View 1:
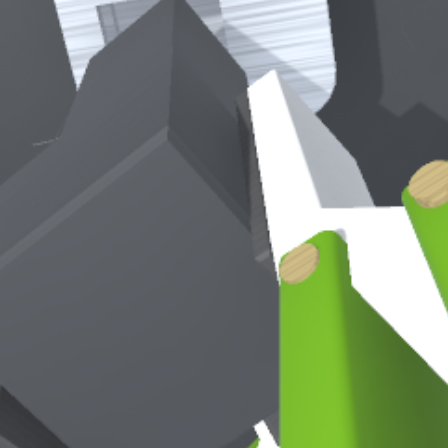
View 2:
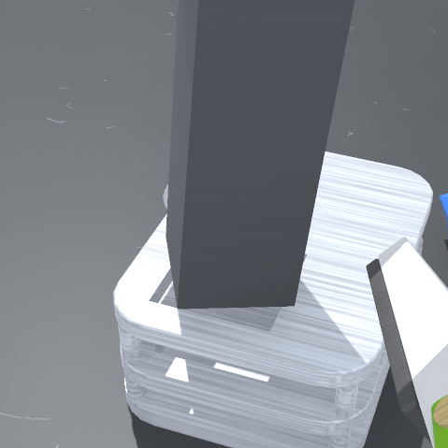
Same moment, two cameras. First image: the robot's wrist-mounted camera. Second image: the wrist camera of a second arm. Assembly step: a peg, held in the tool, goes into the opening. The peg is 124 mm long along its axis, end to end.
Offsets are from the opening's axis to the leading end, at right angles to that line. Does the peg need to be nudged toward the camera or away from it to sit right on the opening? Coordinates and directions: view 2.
Away from it
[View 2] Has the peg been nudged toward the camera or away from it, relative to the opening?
Toward it
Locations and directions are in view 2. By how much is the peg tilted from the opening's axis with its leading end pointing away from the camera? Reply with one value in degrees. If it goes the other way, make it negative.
-1
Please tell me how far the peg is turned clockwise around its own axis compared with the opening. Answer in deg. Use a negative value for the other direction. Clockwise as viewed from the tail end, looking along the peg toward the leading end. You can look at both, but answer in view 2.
-29
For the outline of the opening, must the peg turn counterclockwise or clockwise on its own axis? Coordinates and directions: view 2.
clockwise
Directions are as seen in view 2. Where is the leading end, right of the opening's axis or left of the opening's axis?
left
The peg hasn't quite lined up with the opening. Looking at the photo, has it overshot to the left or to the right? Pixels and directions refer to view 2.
It has overshot to the left.
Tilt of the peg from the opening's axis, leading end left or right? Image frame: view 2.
left
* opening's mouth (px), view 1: [167, 53]
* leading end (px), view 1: [168, 66]
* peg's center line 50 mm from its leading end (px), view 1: [163, 133]
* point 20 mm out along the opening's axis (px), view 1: [160, 81]
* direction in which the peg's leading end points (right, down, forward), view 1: [0.00, -0.37, 0.93]
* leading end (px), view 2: [228, 270]
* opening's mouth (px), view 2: [230, 276]
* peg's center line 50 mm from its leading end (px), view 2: [251, 78]
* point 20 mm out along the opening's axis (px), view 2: [230, 210]
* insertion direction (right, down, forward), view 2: [-0.04, 0.70, 0.72]
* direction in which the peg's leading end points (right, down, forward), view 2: [-0.13, 0.71, 0.69]
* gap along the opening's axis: 4 mm
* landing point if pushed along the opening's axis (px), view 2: [228, 281]
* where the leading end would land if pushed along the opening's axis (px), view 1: [169, 61]
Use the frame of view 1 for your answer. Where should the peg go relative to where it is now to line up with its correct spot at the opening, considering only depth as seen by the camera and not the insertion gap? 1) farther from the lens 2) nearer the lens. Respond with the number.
2
